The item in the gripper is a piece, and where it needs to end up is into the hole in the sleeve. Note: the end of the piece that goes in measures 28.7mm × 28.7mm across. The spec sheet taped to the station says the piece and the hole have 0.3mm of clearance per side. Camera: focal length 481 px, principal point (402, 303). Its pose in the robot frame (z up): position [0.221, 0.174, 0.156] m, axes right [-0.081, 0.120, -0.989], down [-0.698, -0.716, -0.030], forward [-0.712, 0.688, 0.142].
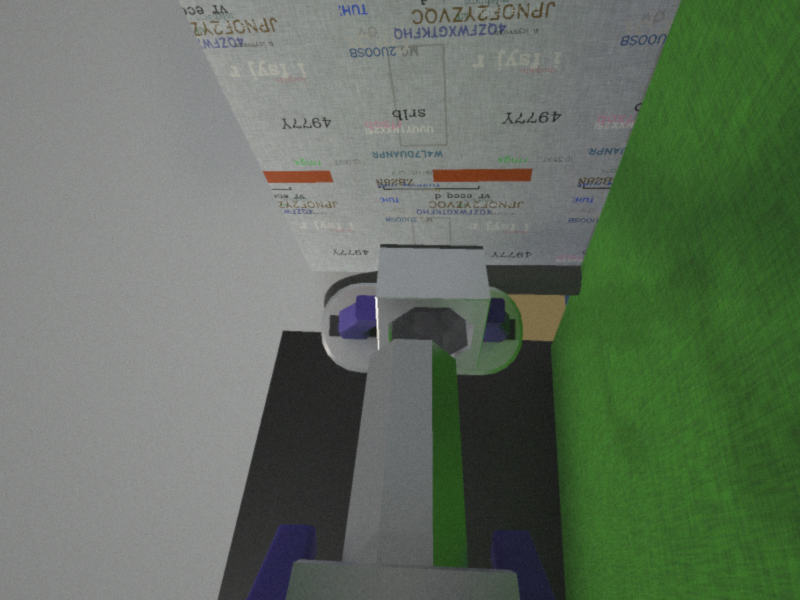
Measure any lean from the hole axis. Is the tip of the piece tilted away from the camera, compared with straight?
Yes
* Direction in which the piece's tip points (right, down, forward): [0.04, -0.63, 0.78]
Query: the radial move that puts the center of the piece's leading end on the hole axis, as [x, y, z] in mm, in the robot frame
[-5.1, 0.6, -6.3]
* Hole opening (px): (430, 336)
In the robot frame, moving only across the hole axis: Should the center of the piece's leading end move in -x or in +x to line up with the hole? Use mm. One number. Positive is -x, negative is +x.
5
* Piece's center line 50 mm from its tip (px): (406, 512)
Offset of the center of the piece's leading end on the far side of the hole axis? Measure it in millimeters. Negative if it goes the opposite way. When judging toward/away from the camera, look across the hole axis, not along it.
-5
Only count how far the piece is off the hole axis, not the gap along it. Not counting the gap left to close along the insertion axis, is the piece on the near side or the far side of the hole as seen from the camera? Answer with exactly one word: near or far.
near
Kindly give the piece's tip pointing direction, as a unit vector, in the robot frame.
[-0.12, 0.99, 0.09]
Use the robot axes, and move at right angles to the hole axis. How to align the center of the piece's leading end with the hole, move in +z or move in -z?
-z
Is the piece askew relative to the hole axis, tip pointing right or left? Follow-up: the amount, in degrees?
Right, 1 degree
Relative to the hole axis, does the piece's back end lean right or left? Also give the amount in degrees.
Left, 1 degree
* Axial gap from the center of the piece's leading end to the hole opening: 19 mm
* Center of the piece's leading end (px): (412, 370)
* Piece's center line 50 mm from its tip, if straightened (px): (410, 522)
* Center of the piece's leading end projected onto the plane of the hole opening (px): (412, 327)
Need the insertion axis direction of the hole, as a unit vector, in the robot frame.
[0.00, 1.00, 0.10]
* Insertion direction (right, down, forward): [0.02, -0.72, 0.70]
